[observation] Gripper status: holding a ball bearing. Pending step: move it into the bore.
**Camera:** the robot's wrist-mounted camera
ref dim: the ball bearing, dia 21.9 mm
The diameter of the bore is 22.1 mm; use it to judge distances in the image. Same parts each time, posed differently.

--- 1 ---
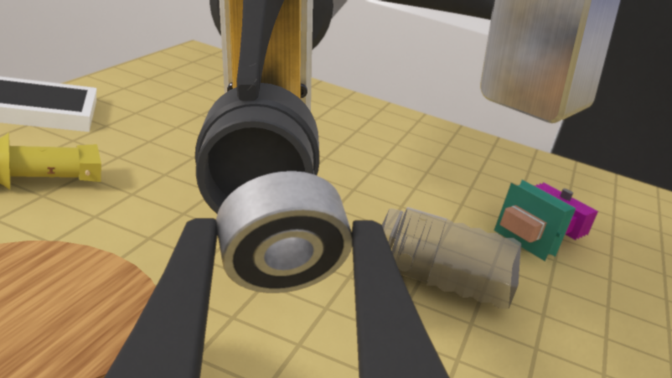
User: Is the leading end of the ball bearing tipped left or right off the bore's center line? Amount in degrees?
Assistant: Left, 15 degrees
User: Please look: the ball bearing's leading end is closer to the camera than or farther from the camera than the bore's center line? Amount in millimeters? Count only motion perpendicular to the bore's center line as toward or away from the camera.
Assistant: Closer, 7 mm
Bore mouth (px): (254, 176)
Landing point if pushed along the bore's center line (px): (285, 148)

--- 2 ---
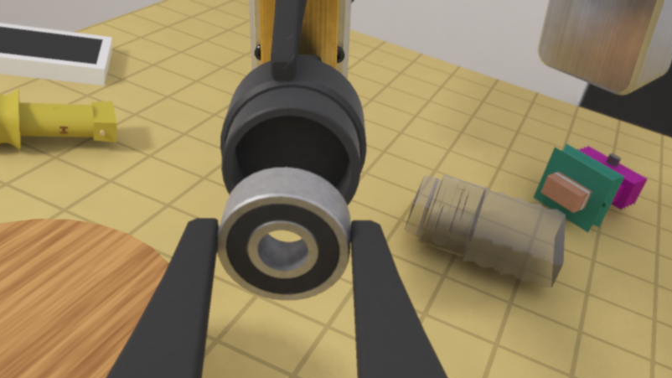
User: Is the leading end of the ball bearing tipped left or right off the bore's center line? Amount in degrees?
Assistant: Right, 2 degrees
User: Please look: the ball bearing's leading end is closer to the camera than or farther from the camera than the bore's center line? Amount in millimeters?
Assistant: Farther, 3 mm
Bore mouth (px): (291, 172)
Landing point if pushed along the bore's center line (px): (290, 189)

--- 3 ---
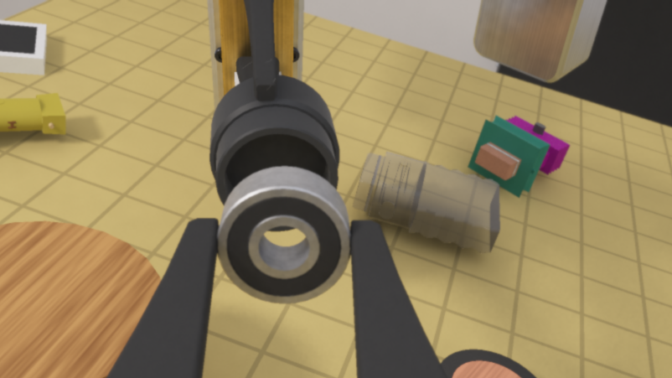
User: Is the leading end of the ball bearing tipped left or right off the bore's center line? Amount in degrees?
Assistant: Right, 4 degrees
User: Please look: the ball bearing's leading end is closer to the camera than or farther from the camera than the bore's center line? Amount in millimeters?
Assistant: Closer, 7 mm
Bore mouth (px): (277, 181)
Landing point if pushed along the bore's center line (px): (277, 151)

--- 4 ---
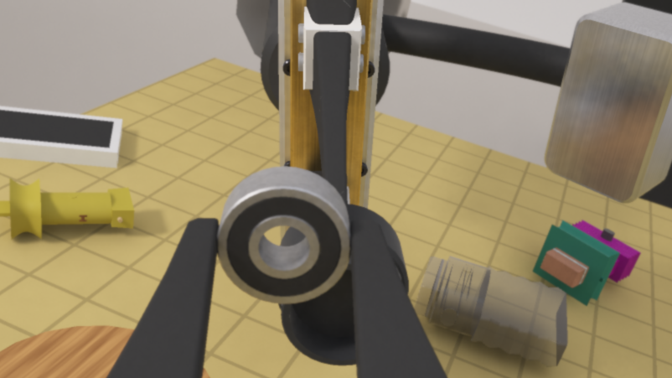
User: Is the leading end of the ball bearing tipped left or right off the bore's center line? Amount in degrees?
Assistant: 0 degrees
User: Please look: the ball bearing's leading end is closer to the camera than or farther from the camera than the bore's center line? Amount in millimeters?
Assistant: Closer, 26 mm
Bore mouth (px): (344, 316)
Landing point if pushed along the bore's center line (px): (287, 200)

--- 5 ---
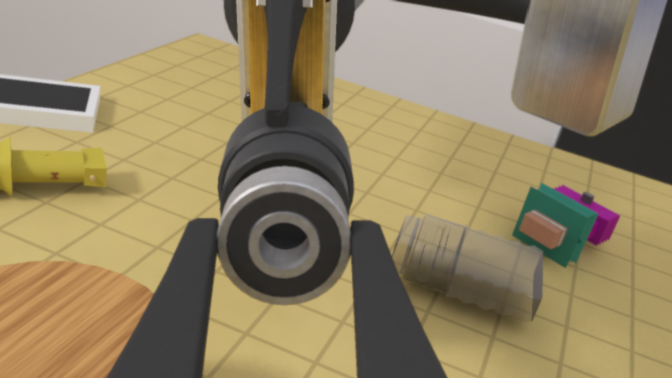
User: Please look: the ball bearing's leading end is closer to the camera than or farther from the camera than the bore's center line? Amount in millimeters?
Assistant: Closer, 6 mm
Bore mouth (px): (284, 210)
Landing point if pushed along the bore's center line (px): (287, 185)

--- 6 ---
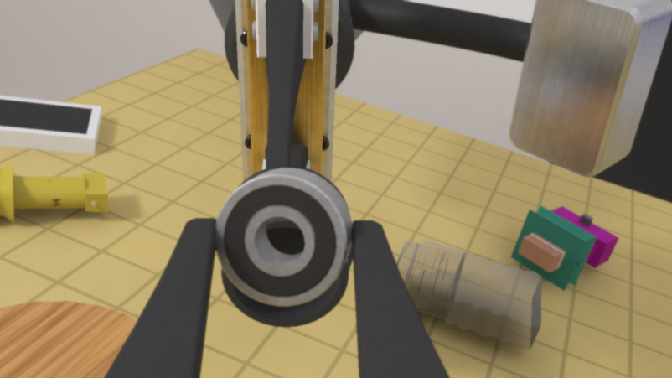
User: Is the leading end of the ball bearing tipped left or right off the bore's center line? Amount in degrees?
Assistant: Right, 11 degrees
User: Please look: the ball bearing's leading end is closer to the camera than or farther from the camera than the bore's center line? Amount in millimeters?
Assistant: Closer, 18 mm
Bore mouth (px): (285, 276)
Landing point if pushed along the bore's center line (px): (291, 196)

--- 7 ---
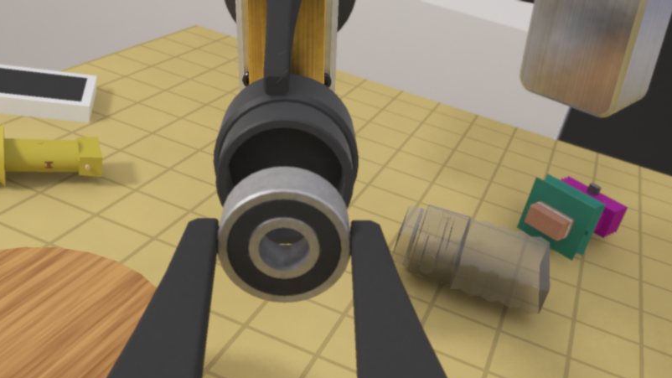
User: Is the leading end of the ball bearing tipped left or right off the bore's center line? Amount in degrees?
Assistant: 0 degrees
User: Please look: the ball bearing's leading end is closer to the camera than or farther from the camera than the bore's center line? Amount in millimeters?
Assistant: Farther, 2 mm
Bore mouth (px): (284, 184)
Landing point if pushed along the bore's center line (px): (287, 195)

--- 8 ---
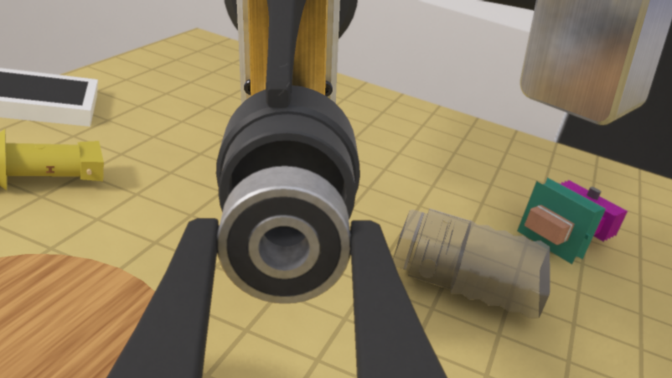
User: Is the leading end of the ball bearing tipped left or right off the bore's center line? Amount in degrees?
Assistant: 0 degrees
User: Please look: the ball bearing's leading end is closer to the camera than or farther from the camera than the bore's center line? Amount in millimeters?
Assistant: 0 mm
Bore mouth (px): (287, 196)
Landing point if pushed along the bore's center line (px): (287, 196)
